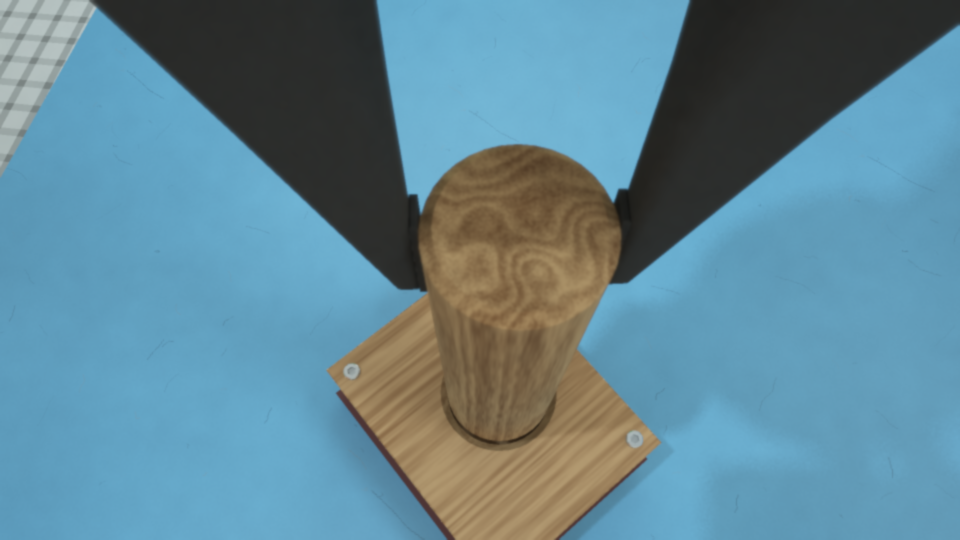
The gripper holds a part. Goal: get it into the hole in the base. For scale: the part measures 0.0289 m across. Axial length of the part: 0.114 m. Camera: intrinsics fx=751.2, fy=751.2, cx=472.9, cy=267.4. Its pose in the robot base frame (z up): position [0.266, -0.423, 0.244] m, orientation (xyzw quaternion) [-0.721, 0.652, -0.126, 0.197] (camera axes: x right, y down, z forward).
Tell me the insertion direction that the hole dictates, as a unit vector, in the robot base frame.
[0.08, 0.08, -0.99]

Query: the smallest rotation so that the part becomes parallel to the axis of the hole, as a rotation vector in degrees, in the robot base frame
[0, 1, 0]

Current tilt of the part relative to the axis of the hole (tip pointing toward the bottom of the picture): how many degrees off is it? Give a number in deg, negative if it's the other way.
-1

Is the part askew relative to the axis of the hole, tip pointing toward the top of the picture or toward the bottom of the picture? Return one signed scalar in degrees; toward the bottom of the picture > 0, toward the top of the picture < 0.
-1

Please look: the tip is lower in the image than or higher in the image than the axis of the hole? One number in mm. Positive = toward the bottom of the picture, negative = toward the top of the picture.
0.1
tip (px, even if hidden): (498, 389)
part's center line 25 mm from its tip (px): (501, 369)
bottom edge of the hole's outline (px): (499, 443)
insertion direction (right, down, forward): [0.00, 0.37, 0.93]

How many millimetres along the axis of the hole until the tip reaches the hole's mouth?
Can't tell exactly when looking along the axis: roughly 0 to 14 mm. A side view would settle it.
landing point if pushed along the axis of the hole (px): (498, 392)
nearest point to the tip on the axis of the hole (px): (498, 389)
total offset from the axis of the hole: 0.1 mm
